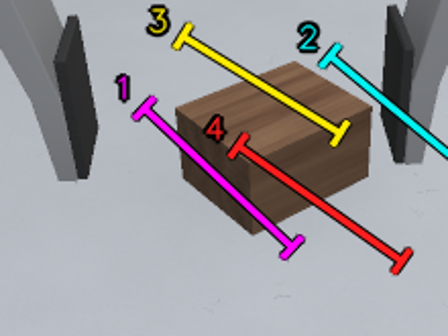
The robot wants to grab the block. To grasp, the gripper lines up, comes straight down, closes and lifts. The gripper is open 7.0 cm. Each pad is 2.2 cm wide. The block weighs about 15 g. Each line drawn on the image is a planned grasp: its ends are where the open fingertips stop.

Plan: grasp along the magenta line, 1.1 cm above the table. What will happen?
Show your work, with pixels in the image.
Open fingertips: (144, 108) and (292, 247)
Way in: clear.
The fingers overlap it by 1.1 cm from their tips.
Width at the pads: 3.0 cm
Once gripped, the pads press on it head-on.
Weight: about 15 g
Center of mass: (274, 143), 1.6 cm horizontally from the middle of where it's gripped
The pads can hold that.
Answer: It's held firmly, and lifts cleanly.
